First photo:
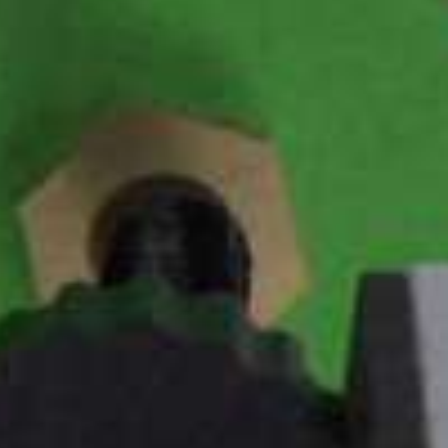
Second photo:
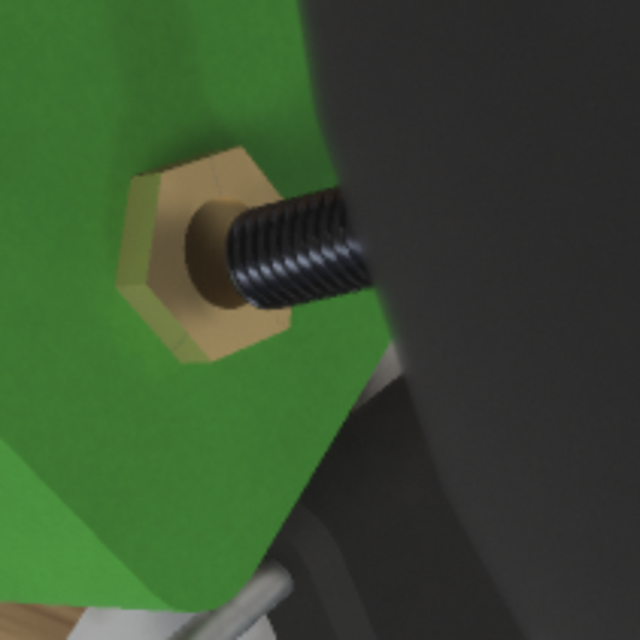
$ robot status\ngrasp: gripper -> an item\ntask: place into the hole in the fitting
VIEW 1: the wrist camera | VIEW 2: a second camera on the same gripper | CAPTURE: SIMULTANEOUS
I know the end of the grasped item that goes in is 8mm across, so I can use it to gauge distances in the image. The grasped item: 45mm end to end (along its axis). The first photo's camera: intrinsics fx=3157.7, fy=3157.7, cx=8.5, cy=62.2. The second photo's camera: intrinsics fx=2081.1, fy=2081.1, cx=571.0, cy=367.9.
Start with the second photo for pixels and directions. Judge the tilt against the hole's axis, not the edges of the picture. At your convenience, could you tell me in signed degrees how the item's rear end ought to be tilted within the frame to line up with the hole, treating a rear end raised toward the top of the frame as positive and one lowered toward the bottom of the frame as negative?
-6°
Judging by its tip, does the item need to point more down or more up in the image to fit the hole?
up
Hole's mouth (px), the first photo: [163, 247]
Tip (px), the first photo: [180, 258]
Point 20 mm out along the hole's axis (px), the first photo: [184, 353]
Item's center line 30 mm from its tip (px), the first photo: [148, 429]
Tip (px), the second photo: [260, 260]
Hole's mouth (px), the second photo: [227, 253]
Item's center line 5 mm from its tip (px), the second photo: [307, 248]
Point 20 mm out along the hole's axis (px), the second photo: [424, 233]
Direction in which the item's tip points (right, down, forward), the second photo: [-0.78, 0.14, 0.61]
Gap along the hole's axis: 3.3 mm
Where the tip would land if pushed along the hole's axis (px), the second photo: [230, 262]
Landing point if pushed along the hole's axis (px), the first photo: [177, 243]
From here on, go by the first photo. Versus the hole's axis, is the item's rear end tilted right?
No
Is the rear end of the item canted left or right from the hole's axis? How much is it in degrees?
Left, 6 degrees
